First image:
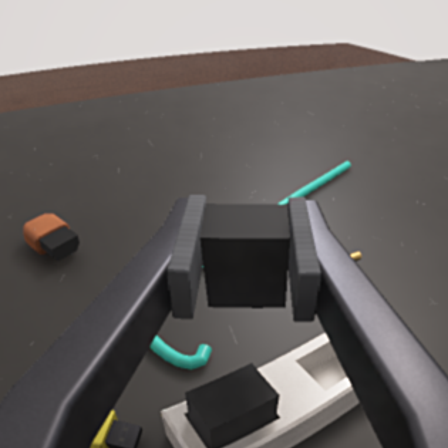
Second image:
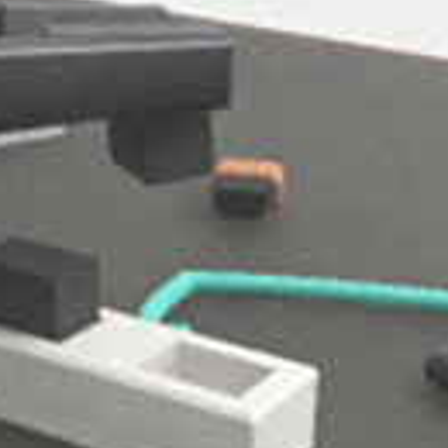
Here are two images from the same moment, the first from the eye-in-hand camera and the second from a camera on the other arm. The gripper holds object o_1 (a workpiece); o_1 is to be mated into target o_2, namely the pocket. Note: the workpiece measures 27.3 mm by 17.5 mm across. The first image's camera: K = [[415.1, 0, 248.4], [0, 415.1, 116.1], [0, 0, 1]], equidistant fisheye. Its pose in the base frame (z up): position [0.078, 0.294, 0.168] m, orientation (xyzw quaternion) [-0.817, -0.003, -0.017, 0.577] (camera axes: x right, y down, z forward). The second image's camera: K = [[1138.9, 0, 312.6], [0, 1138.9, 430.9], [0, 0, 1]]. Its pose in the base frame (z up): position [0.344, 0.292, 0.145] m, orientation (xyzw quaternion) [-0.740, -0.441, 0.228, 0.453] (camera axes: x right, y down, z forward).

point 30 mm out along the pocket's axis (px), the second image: (209, 250)
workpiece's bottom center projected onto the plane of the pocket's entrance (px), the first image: (244, 352)
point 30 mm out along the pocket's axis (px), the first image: (349, 312)
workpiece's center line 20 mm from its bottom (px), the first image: (246, 251)
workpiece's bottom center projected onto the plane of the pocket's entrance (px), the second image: (162, 306)
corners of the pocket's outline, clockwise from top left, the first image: (294, 360), (346, 330), (377, 356), (325, 391)
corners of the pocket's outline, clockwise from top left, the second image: (131, 367), (177, 338), (281, 368), (239, 399)
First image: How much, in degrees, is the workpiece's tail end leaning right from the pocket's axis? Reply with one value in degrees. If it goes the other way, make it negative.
-2
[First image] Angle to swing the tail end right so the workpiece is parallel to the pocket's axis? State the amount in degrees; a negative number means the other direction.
2
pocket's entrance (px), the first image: (337, 359)
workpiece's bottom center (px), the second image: (162, 167)
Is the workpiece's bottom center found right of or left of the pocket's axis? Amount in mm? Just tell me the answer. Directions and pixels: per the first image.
39.0 mm left
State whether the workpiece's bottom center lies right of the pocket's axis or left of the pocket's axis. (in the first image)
left
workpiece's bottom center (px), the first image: (247, 290)
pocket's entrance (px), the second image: (207, 367)
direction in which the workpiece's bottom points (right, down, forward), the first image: [0.01, 0.91, 0.42]
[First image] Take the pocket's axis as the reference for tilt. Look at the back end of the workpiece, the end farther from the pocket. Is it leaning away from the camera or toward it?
Toward it
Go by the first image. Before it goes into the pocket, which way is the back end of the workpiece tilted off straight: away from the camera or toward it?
The back end is tilted 6° toward the camera.
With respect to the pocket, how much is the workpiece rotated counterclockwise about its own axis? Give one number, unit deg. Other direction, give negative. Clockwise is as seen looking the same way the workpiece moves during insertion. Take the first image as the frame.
-34
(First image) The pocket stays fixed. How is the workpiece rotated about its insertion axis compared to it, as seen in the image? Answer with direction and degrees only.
clockwise 34 degrees
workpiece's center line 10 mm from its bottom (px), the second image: (157, 128)
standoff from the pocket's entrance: 37.8 mm
